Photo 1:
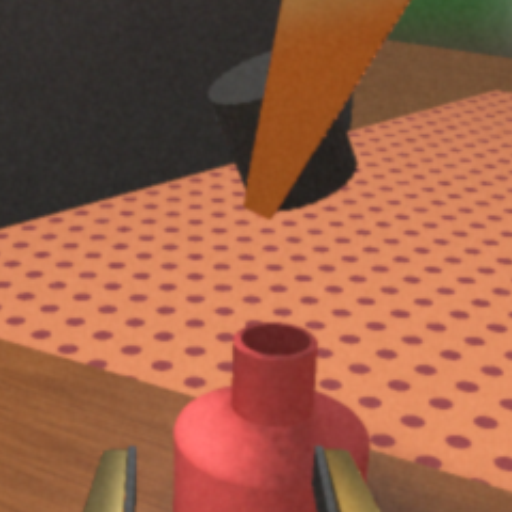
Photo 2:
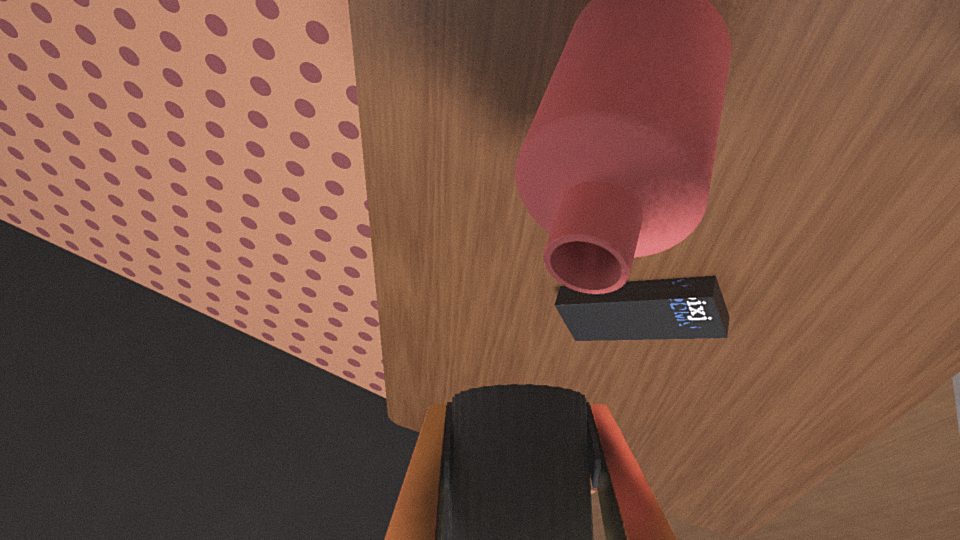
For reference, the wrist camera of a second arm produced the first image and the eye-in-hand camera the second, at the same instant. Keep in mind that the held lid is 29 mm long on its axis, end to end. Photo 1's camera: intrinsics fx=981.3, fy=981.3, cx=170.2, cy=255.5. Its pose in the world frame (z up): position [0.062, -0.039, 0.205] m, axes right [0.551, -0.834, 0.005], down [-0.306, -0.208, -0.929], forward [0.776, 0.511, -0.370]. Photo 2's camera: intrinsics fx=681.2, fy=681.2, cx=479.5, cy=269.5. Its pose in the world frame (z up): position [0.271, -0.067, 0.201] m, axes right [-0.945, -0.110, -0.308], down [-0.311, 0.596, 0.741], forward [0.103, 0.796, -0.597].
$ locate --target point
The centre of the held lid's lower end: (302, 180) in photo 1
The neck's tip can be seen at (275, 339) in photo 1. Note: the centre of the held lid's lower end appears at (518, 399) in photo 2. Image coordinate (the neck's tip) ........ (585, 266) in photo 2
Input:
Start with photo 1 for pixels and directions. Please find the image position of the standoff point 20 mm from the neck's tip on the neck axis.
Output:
(279, 266)
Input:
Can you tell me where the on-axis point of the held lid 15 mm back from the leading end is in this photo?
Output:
(282, 126)
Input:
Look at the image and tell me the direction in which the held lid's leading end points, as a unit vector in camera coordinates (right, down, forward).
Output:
[0.37, 0.80, 0.46]
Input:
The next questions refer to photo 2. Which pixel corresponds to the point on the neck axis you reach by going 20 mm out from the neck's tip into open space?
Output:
(566, 331)
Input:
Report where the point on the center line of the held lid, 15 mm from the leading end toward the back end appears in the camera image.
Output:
(519, 475)
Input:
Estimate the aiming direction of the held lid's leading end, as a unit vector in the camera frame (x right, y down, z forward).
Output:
[0.01, -0.92, 0.39]
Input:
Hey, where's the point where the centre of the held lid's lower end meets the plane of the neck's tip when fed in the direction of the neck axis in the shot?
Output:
(565, 253)
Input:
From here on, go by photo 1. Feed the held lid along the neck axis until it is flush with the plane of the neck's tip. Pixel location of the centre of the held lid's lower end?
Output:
(293, 333)
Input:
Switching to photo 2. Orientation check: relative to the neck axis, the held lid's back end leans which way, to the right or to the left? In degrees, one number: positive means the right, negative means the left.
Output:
+18
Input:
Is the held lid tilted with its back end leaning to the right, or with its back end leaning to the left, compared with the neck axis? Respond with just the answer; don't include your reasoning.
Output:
right
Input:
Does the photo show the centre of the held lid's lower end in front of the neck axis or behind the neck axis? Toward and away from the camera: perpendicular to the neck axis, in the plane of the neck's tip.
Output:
in front
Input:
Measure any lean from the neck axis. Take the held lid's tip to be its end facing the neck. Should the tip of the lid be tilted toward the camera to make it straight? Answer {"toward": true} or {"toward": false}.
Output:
{"toward": false}
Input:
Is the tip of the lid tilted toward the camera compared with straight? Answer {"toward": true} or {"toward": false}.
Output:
{"toward": true}
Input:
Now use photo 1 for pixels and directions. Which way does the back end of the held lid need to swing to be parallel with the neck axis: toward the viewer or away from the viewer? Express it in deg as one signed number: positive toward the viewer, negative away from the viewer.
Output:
-11
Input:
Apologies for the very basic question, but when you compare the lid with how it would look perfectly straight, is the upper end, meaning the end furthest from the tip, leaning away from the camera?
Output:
No
